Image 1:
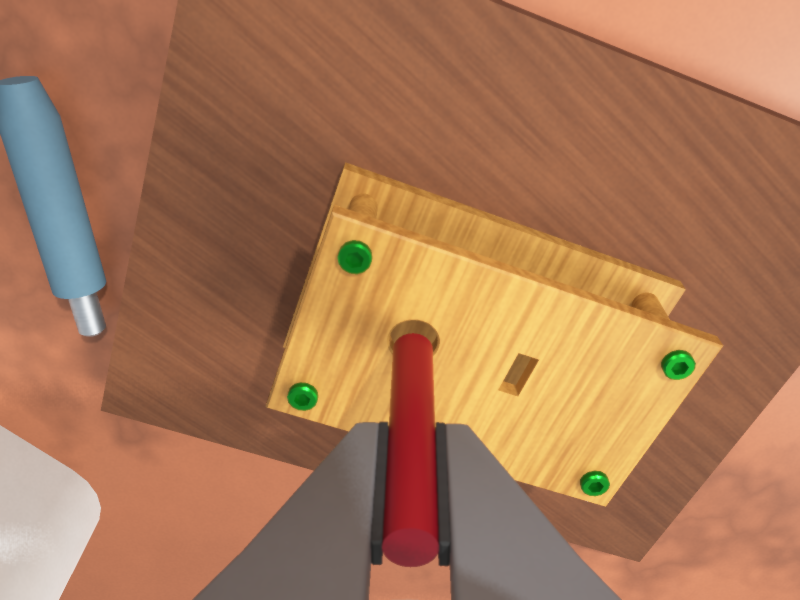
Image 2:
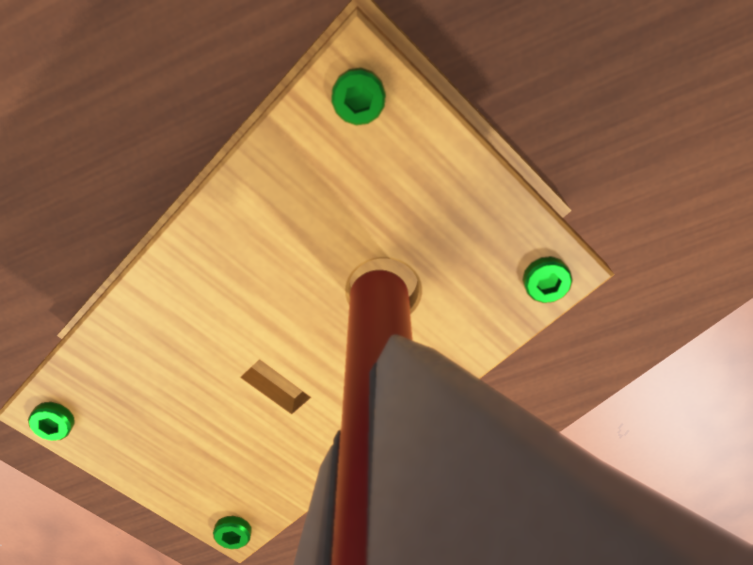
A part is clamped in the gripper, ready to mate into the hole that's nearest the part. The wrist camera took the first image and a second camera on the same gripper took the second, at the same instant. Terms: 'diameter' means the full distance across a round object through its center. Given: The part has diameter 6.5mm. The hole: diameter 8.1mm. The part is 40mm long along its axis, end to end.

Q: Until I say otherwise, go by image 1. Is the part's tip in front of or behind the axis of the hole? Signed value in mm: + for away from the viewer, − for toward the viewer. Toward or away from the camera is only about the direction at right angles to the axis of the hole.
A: 0.6
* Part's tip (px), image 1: (412, 349)
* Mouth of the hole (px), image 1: (413, 341)
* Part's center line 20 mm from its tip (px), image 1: (411, 431)
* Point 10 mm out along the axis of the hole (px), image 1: (413, 378)
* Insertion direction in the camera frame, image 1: [0.02, -0.51, 0.86]
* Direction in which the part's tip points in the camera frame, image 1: [0.02, -0.50, 0.86]
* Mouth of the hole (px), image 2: (383, 291)
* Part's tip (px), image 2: (379, 295)
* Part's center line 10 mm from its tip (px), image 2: (379, 346)
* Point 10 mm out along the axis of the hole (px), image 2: (384, 340)
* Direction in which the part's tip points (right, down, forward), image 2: [0.00, -0.48, 0.88]
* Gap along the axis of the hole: 1.5 mm
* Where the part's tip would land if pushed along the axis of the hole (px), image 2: (379, 289)
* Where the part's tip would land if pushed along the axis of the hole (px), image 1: (412, 344)
